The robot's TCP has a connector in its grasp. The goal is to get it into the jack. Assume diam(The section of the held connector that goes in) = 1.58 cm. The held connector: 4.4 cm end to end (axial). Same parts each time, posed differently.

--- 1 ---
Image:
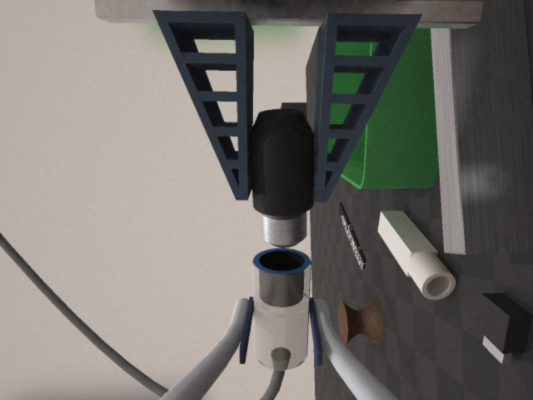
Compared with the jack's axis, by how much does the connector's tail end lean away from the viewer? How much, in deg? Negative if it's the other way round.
-5
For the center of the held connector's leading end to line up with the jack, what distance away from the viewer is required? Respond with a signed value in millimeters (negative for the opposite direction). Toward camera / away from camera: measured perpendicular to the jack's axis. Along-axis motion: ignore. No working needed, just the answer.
-2
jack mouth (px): [281, 260]
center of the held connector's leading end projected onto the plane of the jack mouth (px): [284, 258]

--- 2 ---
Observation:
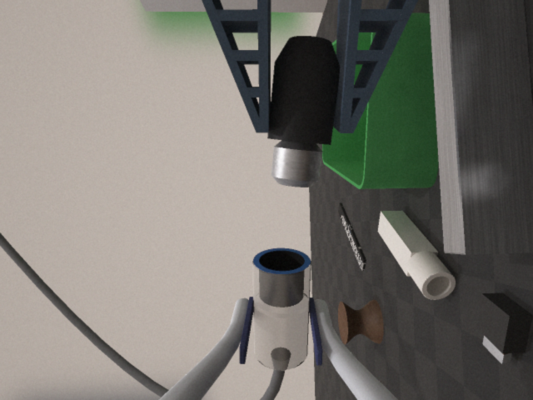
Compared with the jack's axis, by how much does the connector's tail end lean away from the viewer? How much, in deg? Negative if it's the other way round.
8
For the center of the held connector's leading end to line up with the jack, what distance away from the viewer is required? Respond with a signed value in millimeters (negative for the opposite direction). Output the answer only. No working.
0
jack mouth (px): [281, 260]
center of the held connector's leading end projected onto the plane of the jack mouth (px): [292, 260]

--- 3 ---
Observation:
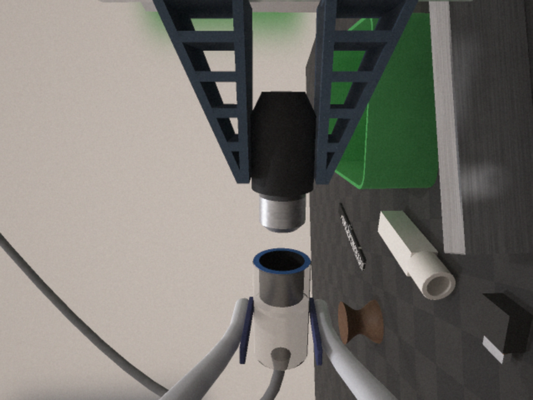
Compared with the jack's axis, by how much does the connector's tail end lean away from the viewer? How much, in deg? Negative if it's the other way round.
0
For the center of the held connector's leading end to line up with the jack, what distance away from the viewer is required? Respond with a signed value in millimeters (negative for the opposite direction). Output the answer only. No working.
0
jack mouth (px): [281, 260]
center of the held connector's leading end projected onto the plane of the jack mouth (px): [281, 260]

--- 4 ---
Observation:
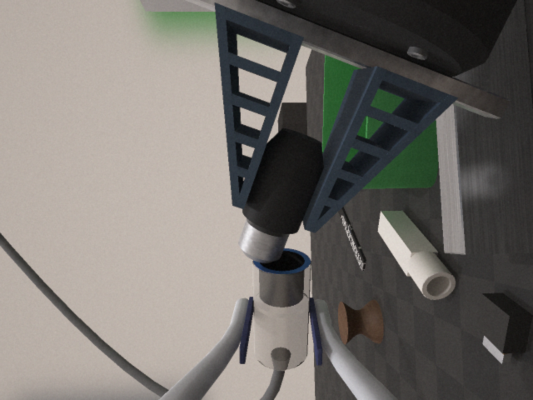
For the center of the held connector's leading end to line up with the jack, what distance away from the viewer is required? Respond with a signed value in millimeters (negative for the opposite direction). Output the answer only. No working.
-1
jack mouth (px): [281, 260]
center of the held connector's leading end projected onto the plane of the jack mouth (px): [257, 259]

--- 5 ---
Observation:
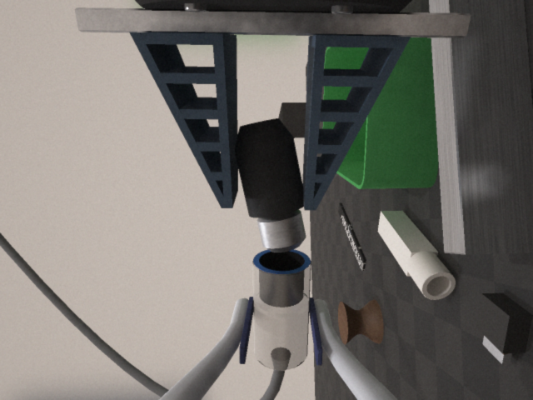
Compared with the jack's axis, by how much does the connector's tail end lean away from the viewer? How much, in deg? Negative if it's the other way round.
7
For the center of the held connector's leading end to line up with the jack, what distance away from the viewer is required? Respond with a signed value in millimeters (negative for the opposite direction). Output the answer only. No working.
-2
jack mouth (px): [281, 260]
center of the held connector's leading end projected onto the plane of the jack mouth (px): [285, 257]

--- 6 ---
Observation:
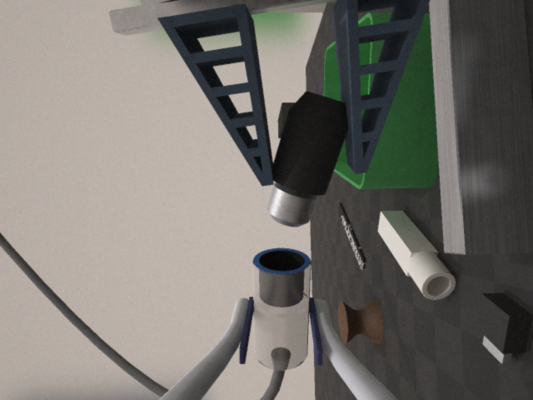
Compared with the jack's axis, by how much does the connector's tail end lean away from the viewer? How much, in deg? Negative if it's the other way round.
1
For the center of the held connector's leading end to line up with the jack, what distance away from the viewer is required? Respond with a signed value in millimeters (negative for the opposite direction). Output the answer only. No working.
-6
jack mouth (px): [281, 260]
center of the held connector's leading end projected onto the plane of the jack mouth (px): [285, 252]

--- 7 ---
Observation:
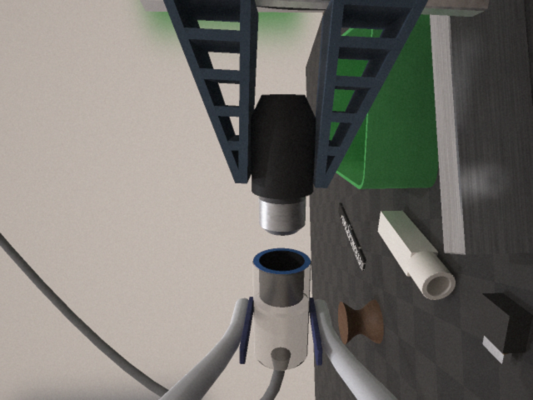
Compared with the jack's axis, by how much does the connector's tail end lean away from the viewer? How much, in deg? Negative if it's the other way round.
0
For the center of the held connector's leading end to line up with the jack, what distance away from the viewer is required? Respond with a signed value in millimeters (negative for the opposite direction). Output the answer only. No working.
0
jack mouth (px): [281, 260]
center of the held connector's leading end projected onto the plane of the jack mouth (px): [281, 260]
